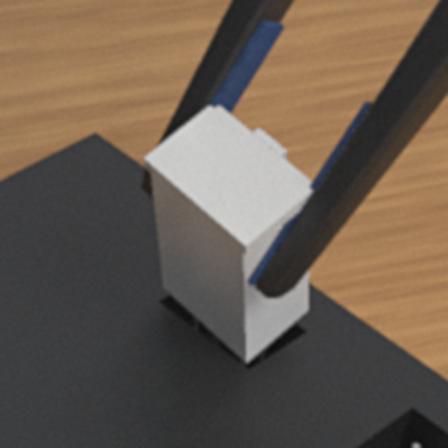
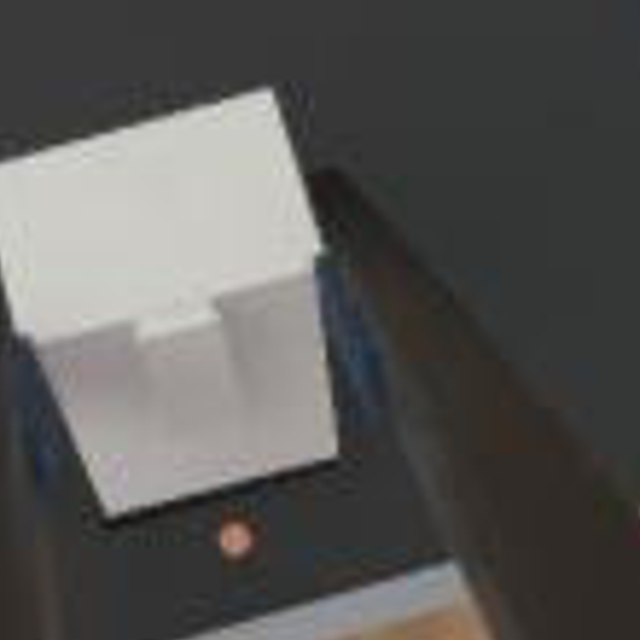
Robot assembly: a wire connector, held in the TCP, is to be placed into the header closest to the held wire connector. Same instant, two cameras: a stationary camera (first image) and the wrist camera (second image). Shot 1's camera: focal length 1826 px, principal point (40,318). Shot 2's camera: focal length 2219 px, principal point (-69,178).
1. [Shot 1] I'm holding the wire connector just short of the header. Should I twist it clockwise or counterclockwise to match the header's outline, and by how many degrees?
Counterclockwise, 2.5 degrees.

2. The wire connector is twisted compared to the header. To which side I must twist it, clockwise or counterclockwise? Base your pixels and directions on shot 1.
Counterclockwise

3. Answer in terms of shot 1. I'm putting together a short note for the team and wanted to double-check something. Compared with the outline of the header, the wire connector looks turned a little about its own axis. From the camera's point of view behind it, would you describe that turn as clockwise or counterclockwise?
Clockwise

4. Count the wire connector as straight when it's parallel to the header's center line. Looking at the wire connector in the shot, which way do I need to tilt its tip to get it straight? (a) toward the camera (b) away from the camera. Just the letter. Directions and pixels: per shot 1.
a

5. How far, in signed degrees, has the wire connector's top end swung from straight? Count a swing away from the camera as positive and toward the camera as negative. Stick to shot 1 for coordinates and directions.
-20.1°

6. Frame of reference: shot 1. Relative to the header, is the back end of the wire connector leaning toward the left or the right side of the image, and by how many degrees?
Toward the left side, 7.3 degrees

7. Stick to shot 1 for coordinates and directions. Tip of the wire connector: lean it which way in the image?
Left

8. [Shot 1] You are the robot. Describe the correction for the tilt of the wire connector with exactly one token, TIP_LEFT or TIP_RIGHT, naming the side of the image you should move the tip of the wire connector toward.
TIP_LEFT
